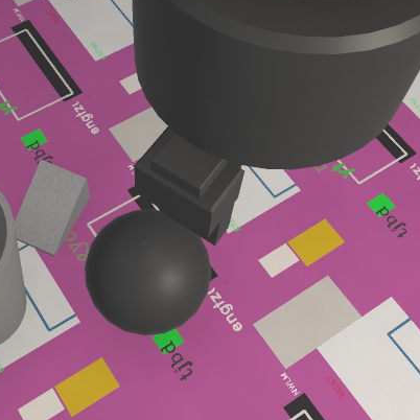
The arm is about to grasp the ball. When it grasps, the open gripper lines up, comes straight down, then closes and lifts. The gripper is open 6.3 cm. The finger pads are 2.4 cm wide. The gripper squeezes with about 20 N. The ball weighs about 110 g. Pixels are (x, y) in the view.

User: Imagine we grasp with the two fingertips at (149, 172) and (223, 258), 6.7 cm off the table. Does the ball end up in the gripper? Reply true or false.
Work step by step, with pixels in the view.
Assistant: Way in: clear.
Between the pads: nothing. They close 0.2 cm short of it.
Answer: false
